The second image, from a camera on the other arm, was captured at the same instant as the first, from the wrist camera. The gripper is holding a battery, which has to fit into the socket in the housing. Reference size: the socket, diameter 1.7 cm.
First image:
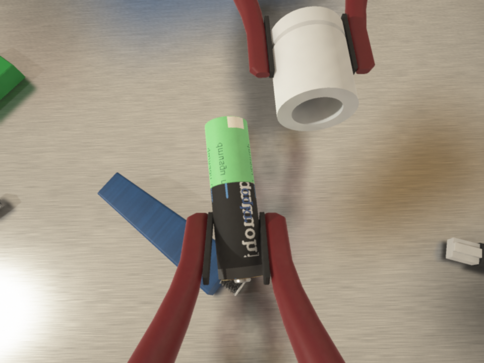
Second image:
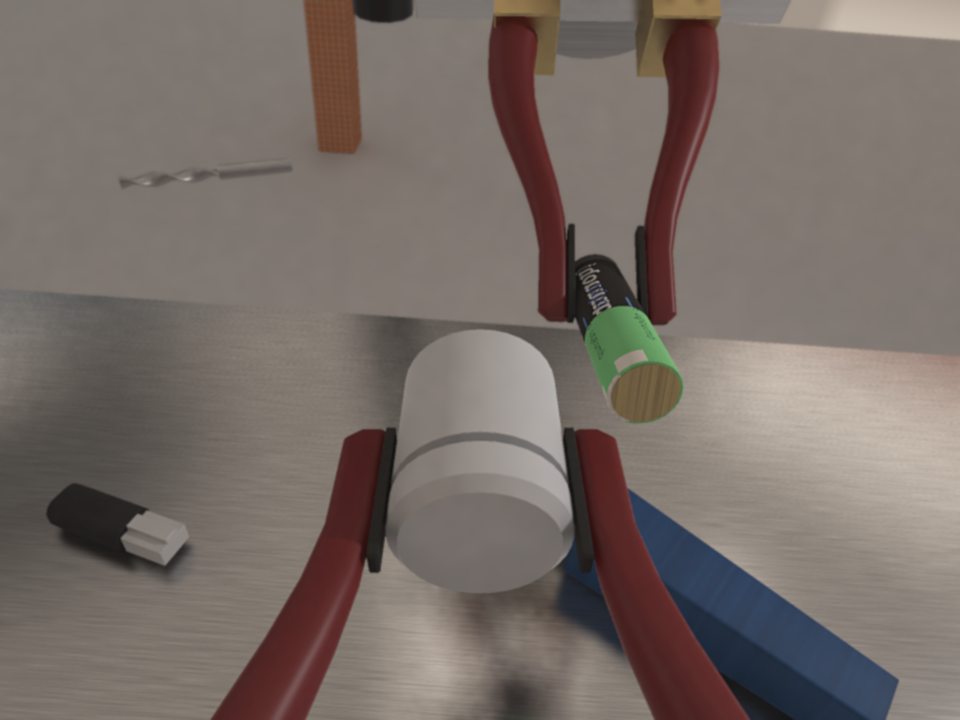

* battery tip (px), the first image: [225, 124]
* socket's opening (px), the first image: [317, 111]
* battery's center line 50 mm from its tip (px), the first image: [242, 277]
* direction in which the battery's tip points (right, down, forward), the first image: [-0.11, -0.97, 0.22]
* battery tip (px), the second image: [645, 394]
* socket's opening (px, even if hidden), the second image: [480, 389]
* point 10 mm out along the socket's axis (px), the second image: [480, 355]
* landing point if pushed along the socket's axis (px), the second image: [647, 400]
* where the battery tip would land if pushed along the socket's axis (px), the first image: [225, 119]
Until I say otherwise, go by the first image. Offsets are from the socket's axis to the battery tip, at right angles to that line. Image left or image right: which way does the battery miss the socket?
Image left
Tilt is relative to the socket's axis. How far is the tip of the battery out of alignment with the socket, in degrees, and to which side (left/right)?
2.0 degrees, left
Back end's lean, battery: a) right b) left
a
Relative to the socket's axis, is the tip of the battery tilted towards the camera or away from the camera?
towards
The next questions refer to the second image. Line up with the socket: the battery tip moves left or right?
left
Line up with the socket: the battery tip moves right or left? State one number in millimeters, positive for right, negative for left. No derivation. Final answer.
-30
